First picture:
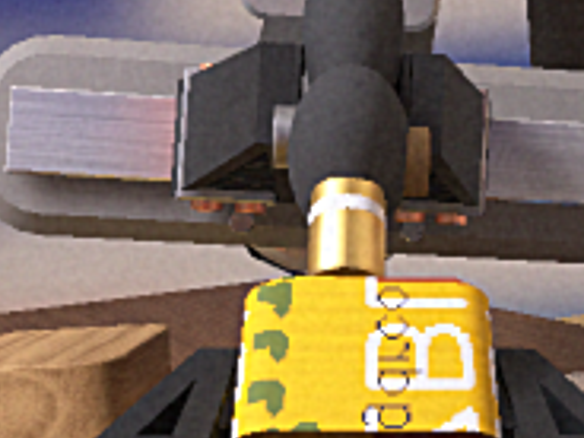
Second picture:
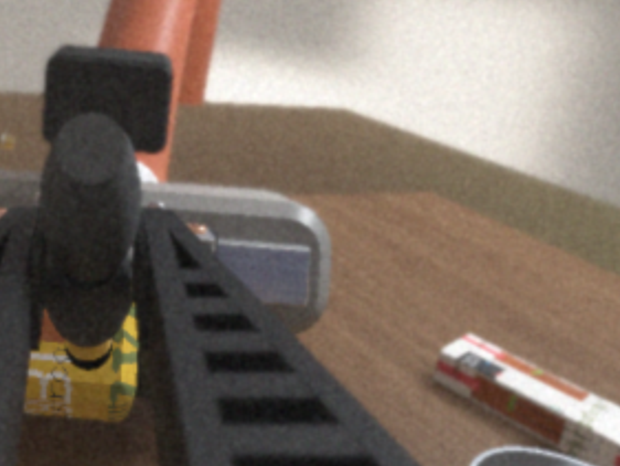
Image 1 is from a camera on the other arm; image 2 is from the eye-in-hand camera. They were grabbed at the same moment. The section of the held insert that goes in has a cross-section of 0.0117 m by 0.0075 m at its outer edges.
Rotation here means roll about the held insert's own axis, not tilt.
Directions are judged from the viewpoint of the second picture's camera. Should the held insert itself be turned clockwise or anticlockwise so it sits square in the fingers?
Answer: Anticlockwise
